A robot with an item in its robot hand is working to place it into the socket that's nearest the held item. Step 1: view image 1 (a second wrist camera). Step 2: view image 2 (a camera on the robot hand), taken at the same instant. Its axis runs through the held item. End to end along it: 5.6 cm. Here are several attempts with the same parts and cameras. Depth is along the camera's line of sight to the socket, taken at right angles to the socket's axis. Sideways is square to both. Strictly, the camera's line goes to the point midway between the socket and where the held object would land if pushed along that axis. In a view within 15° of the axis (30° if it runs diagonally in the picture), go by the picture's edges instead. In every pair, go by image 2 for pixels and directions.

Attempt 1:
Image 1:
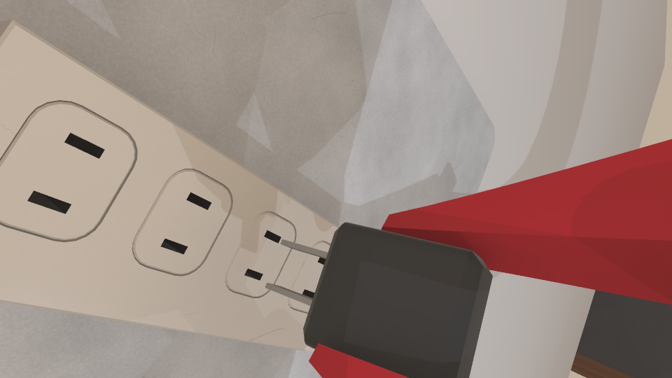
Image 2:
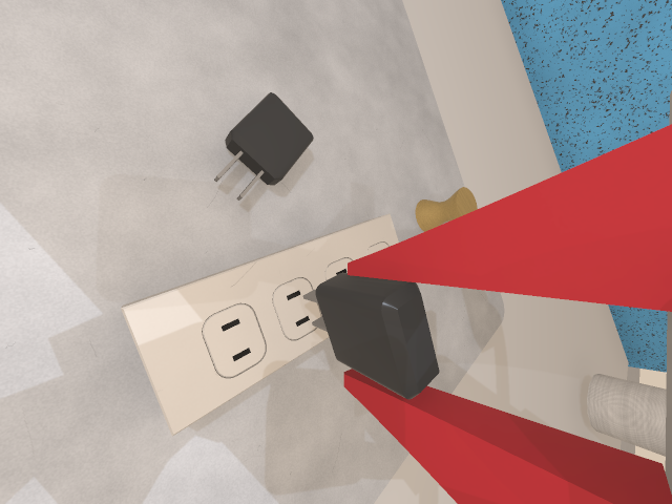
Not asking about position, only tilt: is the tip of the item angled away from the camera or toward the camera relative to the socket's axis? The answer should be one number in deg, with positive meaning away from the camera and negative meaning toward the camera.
-2
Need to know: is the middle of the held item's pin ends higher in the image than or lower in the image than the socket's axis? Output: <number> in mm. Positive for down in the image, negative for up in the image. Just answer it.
-1.1
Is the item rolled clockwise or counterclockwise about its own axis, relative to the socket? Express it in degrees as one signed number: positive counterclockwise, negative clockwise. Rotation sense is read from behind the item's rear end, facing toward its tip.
+3
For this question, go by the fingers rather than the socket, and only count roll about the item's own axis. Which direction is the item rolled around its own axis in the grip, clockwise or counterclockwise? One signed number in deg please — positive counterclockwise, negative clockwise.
+22

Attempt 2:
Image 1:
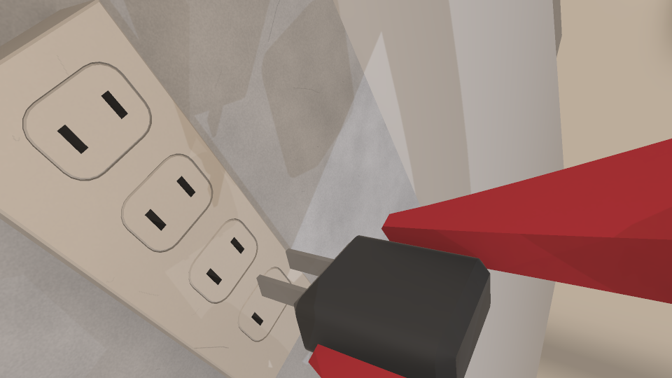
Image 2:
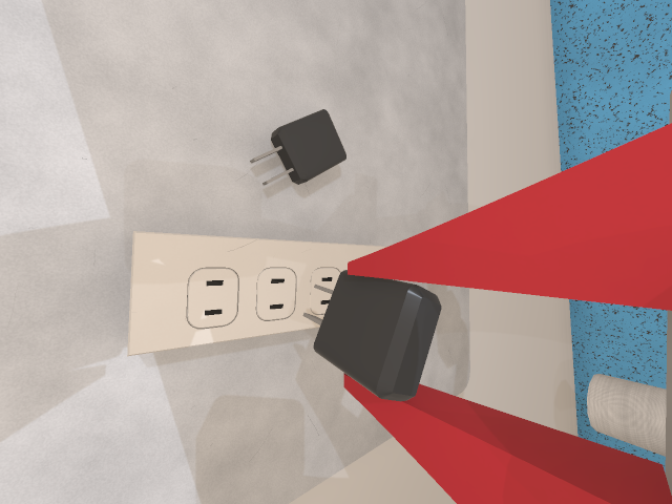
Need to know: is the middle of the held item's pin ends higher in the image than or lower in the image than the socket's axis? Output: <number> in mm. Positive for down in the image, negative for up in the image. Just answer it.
-2.1
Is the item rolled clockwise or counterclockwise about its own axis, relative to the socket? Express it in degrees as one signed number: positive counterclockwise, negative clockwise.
-20
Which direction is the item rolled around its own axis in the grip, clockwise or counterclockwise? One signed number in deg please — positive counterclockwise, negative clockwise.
-20

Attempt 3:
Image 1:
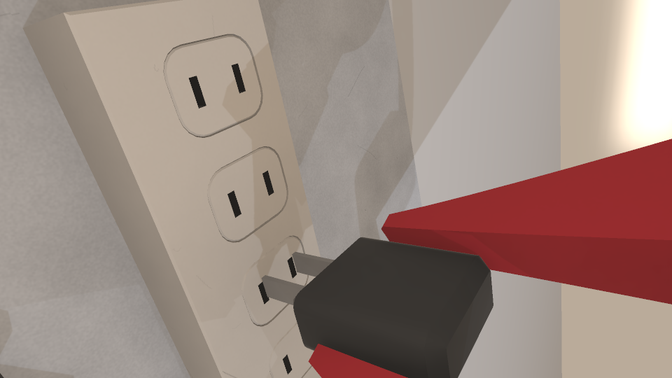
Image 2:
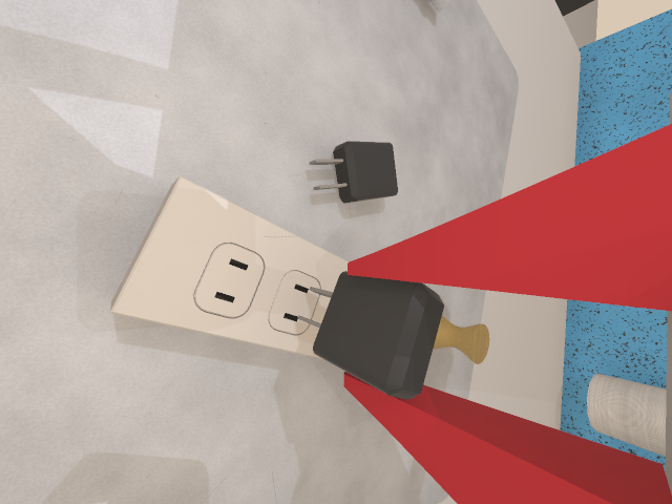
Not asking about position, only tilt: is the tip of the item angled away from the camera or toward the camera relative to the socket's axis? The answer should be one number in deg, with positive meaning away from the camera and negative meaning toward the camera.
-3
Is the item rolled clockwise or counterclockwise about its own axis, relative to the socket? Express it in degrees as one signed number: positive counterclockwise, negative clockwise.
-3
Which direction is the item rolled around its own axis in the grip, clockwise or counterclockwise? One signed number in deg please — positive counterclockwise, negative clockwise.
-23

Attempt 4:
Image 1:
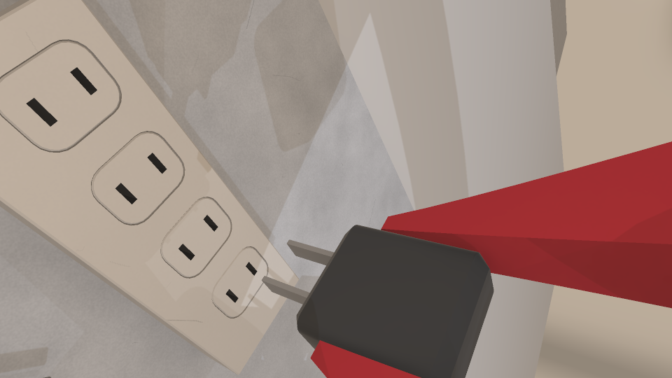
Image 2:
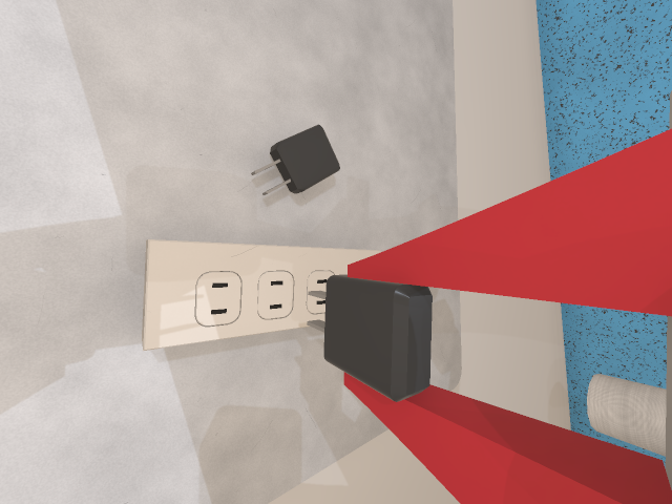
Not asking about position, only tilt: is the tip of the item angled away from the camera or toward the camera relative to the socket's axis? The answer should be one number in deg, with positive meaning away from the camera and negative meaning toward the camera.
0
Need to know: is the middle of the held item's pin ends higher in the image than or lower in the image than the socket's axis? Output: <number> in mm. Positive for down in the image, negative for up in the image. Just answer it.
0.0
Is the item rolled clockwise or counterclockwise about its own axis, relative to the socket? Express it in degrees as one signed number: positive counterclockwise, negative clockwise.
0
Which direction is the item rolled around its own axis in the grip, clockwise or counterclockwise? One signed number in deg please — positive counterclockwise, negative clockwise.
0
